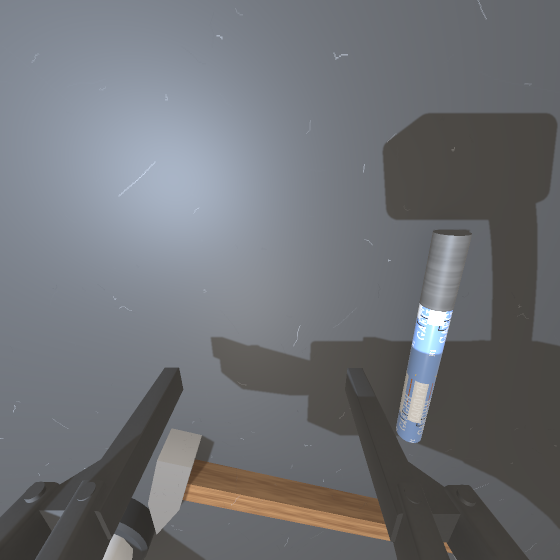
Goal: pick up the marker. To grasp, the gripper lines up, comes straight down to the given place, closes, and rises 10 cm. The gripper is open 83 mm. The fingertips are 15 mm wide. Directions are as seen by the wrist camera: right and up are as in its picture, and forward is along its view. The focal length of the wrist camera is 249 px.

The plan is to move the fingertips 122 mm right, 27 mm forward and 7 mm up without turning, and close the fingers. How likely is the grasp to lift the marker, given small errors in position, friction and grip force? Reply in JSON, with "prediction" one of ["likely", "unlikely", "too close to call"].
{"prediction": "likely"}
